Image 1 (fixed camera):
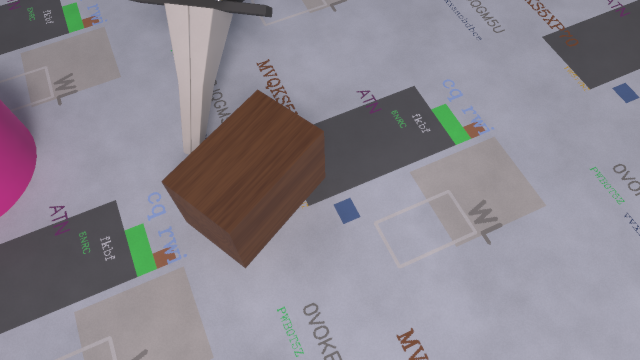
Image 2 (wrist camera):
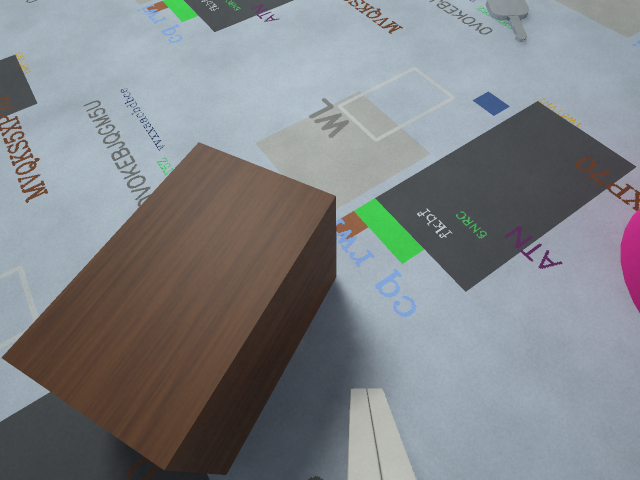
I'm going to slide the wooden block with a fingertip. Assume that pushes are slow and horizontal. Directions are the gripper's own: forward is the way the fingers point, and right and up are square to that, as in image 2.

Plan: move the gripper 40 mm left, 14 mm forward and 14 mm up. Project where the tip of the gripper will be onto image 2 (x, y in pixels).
[252, 339]

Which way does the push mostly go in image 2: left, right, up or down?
left

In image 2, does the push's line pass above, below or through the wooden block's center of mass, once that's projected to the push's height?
Through it

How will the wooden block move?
It slides along with almost no turn.

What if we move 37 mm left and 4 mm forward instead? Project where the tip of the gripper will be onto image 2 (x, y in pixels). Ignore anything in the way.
[257, 390]

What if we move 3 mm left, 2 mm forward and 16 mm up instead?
[355, 349]
